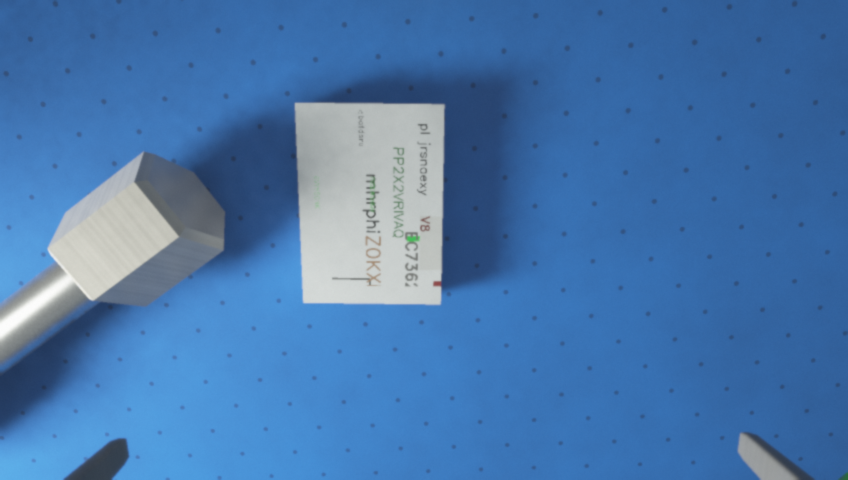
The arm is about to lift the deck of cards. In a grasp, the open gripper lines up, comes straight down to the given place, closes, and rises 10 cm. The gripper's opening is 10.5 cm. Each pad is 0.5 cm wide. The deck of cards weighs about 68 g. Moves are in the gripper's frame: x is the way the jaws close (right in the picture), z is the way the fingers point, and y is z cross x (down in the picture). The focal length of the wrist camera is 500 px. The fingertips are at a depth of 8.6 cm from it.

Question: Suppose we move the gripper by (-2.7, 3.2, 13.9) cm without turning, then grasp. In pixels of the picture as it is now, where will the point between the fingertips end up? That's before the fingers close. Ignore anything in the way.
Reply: (371, 323)

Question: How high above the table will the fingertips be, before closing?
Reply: 0.9 cm

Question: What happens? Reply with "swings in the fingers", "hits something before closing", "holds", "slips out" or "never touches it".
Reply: never touches it
